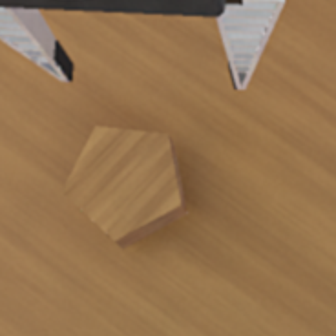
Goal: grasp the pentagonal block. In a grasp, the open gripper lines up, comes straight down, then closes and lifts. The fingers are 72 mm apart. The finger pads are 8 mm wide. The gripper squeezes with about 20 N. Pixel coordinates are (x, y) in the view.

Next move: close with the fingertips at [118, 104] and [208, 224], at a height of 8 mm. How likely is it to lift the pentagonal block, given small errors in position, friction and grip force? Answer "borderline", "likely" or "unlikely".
borderline
